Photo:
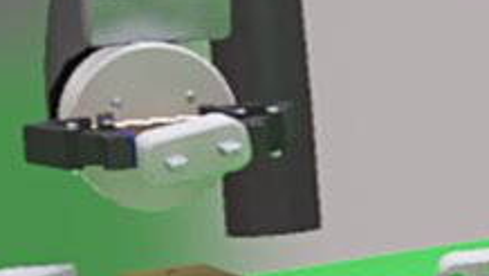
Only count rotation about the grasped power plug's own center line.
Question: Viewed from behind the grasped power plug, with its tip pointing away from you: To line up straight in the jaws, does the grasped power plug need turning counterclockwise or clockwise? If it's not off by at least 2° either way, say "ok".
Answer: counterclockwise
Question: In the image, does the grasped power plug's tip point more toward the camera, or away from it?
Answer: toward
